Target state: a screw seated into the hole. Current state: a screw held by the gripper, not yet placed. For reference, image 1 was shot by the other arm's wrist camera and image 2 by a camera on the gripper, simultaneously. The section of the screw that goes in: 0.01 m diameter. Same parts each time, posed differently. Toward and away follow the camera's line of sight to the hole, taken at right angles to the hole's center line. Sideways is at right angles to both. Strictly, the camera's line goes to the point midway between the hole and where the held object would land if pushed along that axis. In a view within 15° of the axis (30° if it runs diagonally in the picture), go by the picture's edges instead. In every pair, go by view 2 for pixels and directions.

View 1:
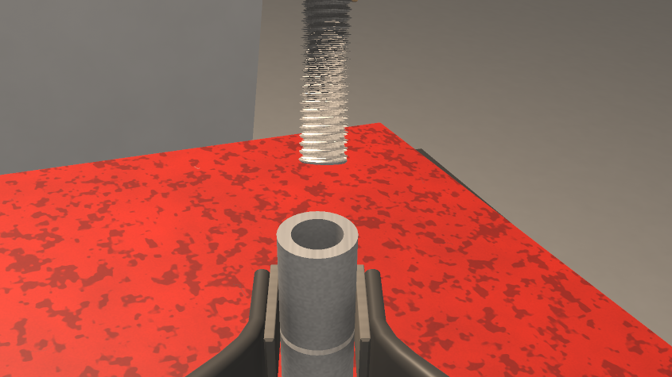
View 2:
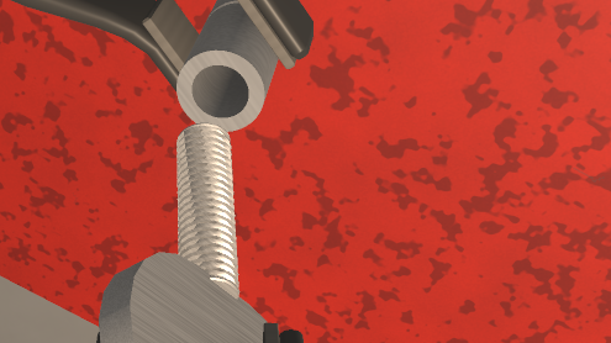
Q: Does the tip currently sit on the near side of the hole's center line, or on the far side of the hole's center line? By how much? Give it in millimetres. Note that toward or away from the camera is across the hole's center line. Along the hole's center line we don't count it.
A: Far side, 1.8 mm
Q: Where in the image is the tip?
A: [203, 140]
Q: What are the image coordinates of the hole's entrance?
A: [220, 91]
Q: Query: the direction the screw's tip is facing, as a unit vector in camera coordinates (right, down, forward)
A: [-0.03, -0.77, 0.64]

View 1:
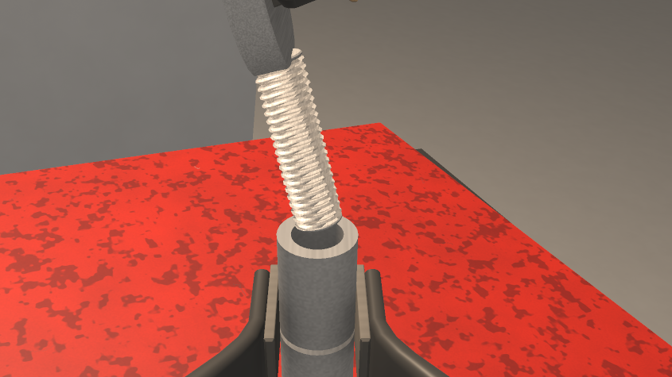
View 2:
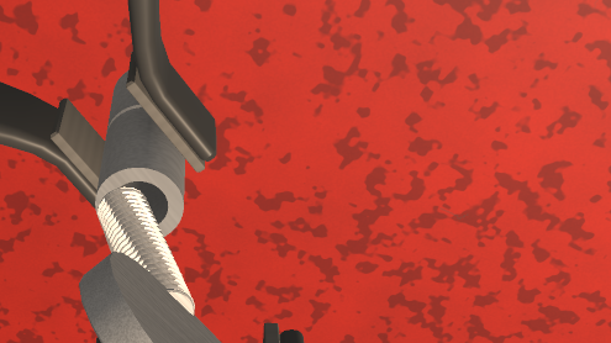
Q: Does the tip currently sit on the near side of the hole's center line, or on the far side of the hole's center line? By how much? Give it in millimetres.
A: Near side, 2.8 mm
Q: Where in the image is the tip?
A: [122, 208]
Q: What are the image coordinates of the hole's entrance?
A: [139, 205]
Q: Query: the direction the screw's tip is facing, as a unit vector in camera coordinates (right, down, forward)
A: [-0.27, -0.50, 0.82]

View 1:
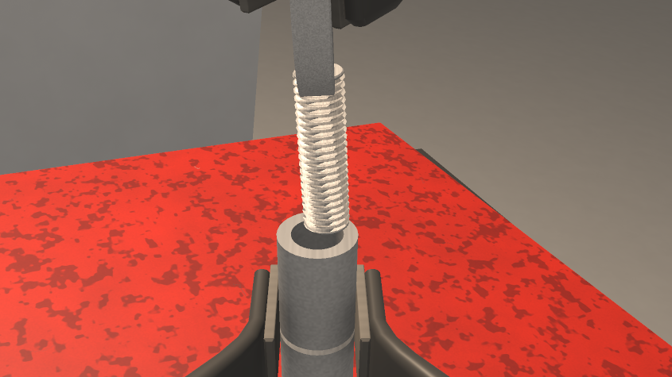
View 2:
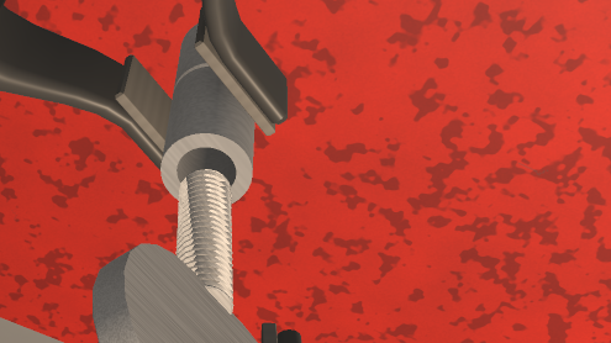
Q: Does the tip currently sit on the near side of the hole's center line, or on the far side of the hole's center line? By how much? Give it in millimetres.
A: Far side, 3.2 mm
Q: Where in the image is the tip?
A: [205, 189]
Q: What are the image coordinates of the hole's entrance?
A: [206, 172]
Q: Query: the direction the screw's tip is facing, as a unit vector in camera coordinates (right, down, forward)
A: [0.01, -0.58, 0.82]
